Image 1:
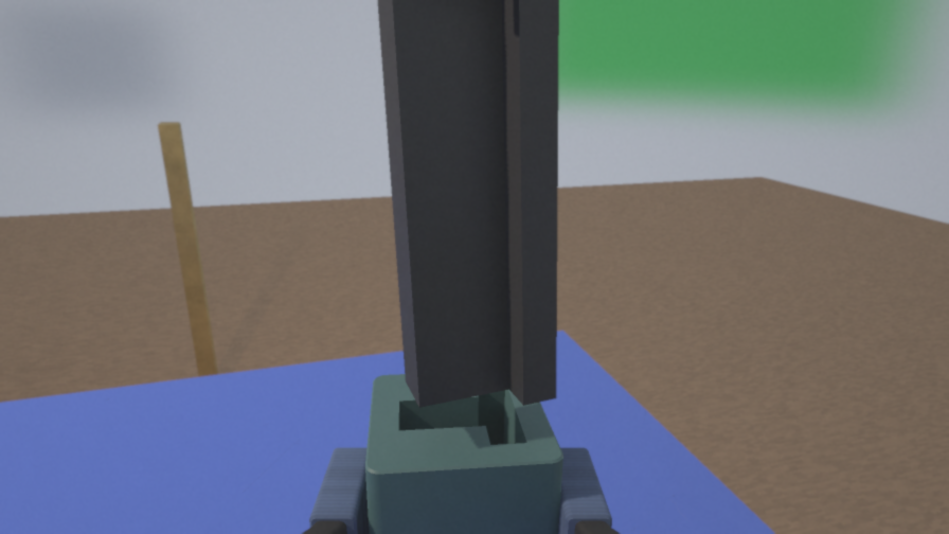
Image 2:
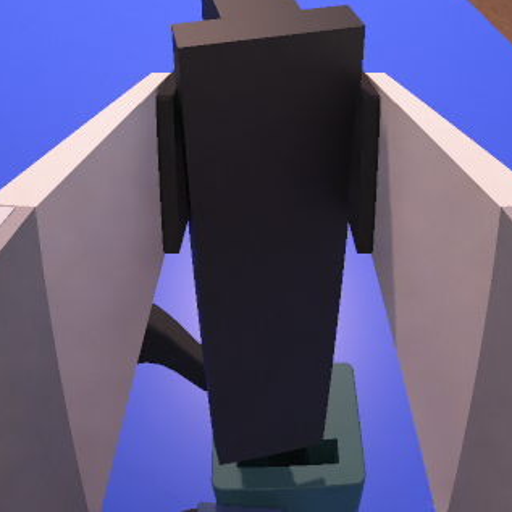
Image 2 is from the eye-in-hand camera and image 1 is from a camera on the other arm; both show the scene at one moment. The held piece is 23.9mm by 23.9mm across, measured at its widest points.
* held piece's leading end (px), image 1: (472,382)
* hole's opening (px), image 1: (457,412)
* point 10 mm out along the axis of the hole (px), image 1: (457,369)
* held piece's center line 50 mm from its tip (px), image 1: (461,115)
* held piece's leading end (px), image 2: (258,413)
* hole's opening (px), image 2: (286,423)
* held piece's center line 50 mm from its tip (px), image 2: (256,275)
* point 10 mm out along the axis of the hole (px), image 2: (285,404)
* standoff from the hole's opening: 10.3 mm
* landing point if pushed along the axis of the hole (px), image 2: (260,431)
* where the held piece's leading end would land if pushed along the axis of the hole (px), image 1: (471,428)

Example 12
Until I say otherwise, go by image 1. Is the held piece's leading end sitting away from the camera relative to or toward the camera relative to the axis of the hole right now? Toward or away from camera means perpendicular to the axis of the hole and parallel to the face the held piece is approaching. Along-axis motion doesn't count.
toward

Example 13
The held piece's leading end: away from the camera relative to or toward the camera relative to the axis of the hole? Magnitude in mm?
toward, 6.1 mm

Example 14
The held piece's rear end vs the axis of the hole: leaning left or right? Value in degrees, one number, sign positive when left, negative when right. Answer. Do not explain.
2.3

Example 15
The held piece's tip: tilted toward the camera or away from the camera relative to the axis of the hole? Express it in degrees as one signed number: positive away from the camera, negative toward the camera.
-1.6

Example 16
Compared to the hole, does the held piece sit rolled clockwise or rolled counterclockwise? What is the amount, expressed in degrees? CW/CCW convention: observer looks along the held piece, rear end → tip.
counterclockwise, 13.1°

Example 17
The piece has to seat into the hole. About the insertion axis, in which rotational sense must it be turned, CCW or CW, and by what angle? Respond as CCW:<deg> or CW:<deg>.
CW:13.1

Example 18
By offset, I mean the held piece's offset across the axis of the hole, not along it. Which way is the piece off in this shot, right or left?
It's off to the right.

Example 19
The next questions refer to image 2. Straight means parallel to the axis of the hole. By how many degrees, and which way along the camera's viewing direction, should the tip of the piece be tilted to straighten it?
2.1° away from the camera
